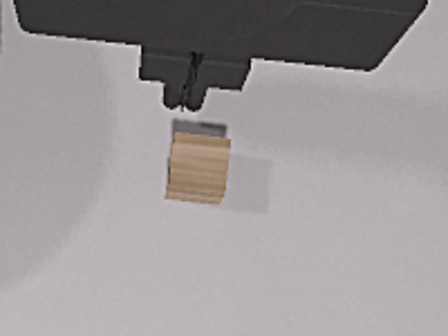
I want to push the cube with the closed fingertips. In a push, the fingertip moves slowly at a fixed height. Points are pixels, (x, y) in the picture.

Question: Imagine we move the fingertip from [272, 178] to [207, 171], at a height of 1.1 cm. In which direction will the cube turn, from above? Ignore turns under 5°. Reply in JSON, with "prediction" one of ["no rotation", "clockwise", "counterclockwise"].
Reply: {"prediction": "no rotation"}
